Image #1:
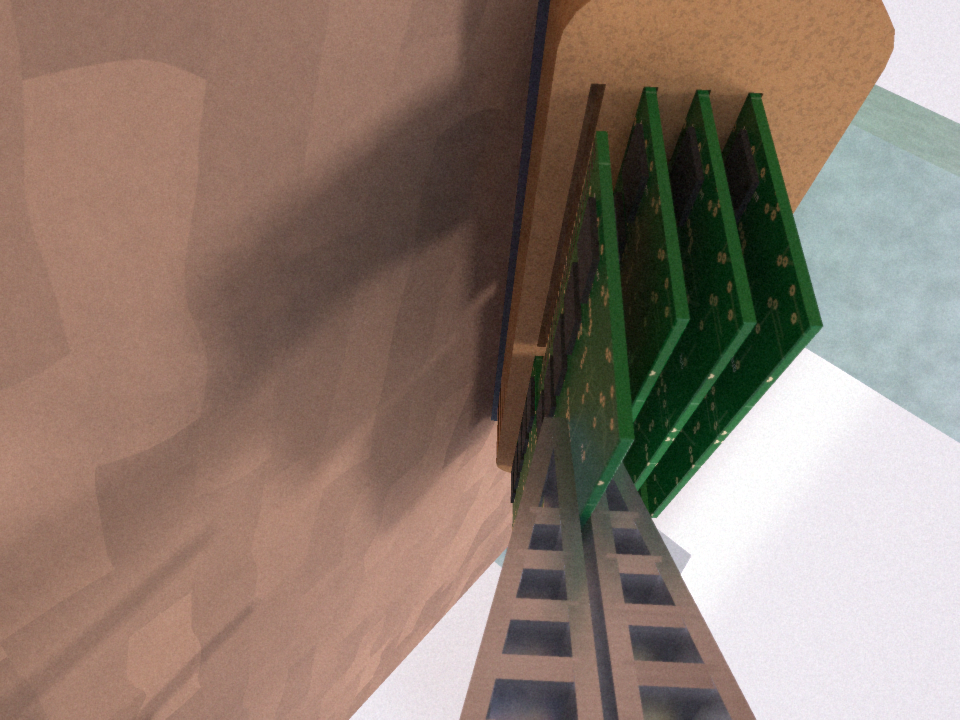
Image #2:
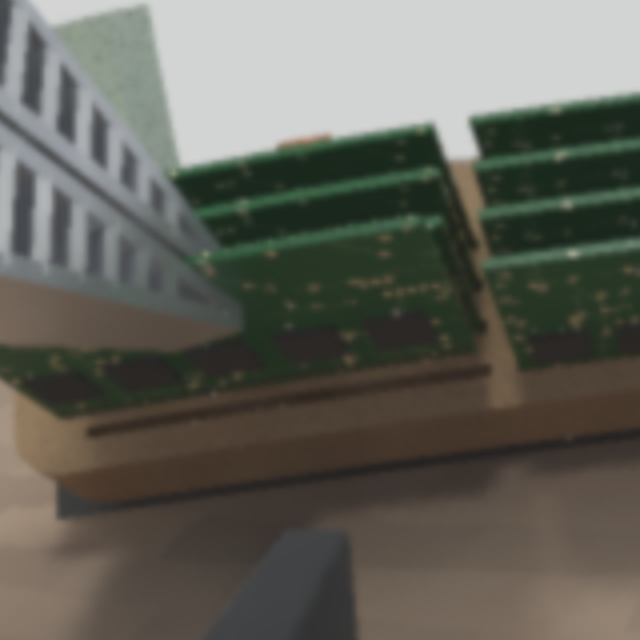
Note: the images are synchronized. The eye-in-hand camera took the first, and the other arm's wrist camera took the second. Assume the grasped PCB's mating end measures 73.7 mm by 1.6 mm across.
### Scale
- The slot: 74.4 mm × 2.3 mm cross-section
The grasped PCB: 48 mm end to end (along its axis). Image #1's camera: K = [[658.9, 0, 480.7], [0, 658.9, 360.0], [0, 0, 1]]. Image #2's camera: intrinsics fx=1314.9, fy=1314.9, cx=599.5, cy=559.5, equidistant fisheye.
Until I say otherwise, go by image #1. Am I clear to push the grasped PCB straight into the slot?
Yes. It's lined up and straight, so guide it straight in.
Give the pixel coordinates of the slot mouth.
(562, 247)
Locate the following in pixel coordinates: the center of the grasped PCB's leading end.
(564, 287)
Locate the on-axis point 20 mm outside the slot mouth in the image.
(565, 332)
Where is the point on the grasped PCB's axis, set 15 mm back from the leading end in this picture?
(566, 355)
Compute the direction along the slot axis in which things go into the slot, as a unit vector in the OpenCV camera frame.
[0.04, -0.86, 0.51]
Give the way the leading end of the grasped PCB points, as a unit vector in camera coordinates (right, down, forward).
[0.04, -0.86, 0.51]
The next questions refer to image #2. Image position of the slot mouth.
(279, 401)
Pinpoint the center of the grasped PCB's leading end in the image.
(261, 382)
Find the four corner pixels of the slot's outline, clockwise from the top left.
(89, 426), (485, 364), (486, 376), (89, 438)
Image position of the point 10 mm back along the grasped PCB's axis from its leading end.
(241, 362)
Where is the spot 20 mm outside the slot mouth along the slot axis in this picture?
(242, 362)
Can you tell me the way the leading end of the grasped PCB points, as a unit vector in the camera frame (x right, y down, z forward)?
[0.07, 0.19, 0.98]
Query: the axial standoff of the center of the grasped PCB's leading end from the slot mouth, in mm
10.0 mm
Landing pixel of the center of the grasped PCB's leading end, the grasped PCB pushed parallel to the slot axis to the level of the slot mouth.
(278, 401)
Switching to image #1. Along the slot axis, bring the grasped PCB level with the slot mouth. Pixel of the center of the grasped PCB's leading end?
(562, 247)
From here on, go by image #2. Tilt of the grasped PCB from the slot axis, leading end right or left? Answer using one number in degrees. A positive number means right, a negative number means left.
0
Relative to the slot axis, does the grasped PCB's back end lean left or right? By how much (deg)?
0 degrees
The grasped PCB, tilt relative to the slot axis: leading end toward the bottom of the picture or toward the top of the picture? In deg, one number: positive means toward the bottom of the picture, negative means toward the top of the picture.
0
